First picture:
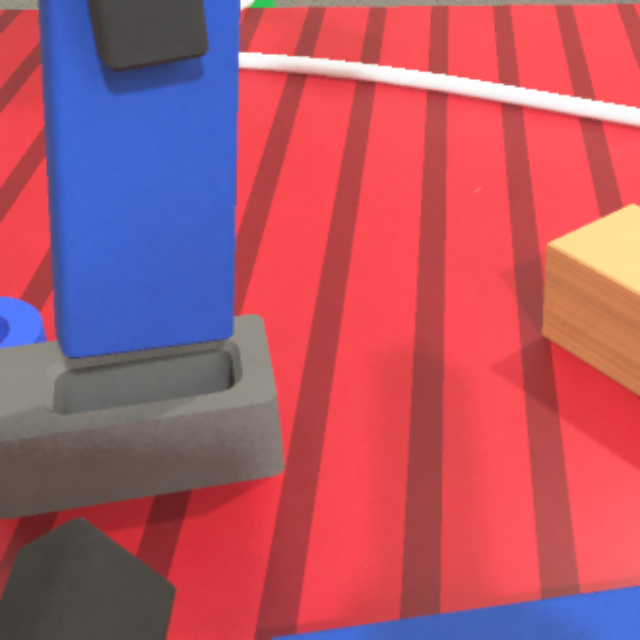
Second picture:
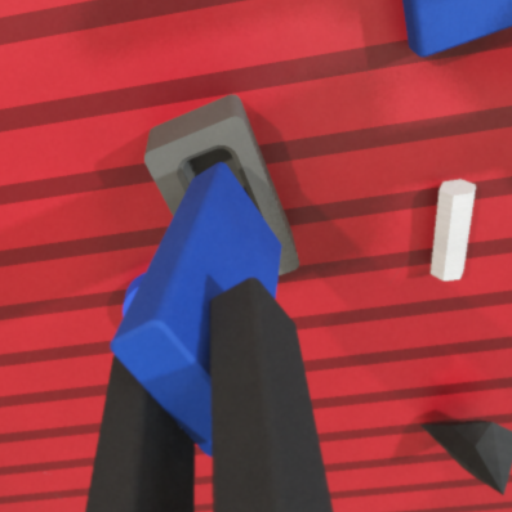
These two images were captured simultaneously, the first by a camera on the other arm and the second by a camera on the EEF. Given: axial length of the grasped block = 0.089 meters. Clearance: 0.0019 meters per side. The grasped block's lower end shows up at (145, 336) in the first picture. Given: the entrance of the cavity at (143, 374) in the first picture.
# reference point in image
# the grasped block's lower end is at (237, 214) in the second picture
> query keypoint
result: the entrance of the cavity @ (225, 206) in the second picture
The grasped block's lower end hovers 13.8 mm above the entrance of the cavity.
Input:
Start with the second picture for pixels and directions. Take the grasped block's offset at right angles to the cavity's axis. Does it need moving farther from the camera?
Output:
Yes.
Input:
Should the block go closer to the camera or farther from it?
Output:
Farther
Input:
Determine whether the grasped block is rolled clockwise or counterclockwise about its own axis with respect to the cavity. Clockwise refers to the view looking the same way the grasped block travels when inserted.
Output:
Counterclockwise
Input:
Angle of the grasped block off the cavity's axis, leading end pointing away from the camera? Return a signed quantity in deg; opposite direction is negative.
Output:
+5
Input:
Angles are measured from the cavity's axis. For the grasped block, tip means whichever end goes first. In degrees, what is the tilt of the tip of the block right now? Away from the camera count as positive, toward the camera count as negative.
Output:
+5°
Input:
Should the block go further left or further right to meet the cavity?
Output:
left
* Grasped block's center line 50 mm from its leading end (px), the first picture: (142, 120)
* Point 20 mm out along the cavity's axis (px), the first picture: (129, 303)
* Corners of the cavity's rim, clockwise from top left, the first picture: (54, 364), (229, 340), (235, 384), (50, 411)
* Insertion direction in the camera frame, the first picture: [0.02, 0.83, 0.55]
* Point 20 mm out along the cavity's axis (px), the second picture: (227, 235)
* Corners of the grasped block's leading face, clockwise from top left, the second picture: (191, 181), (222, 162), (281, 246), (250, 262)
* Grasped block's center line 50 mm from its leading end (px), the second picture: (214, 294)
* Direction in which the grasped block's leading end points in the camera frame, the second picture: [0.17, -0.54, 0.83]
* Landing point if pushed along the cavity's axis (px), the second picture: (235, 195)
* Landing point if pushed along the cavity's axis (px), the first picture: (154, 385)
